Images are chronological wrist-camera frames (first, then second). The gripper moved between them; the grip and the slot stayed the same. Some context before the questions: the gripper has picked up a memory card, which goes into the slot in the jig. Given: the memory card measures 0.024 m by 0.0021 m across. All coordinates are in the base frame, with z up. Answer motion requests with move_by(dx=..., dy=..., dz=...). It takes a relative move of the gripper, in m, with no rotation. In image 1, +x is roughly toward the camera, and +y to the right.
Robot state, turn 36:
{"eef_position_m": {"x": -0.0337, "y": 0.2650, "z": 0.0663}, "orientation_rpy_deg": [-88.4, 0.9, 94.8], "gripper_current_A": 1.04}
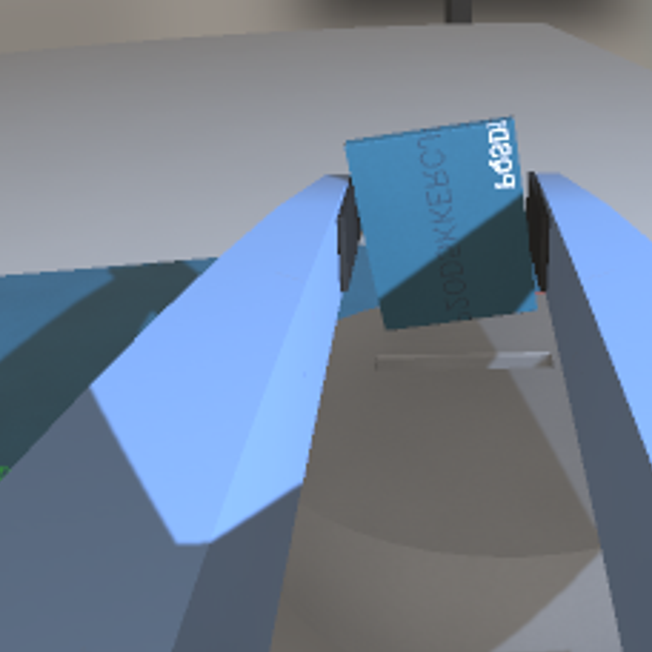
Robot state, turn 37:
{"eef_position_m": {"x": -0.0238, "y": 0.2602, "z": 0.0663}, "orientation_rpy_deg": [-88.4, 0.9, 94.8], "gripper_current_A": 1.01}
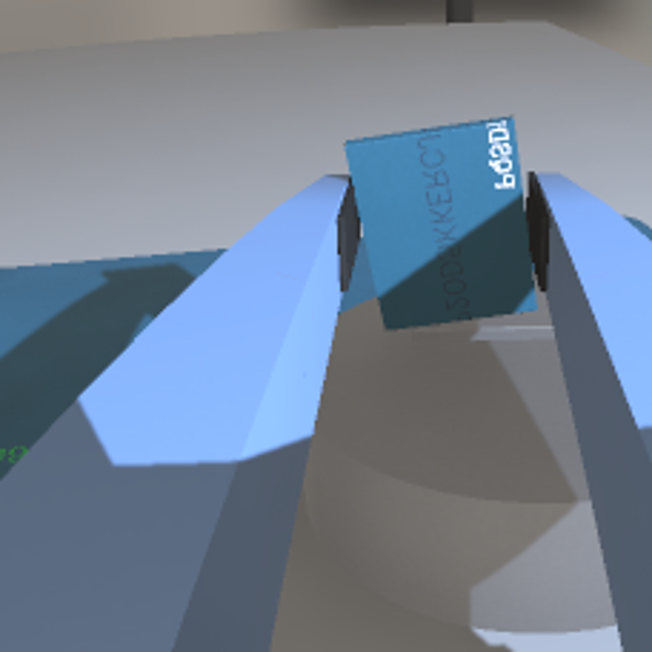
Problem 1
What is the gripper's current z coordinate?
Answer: 0.0663
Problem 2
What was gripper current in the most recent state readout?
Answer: 1.01 A
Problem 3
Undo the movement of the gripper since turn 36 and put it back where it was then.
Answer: move_by(dx=-0.0099, dy=0.0048, dz=0.0000)
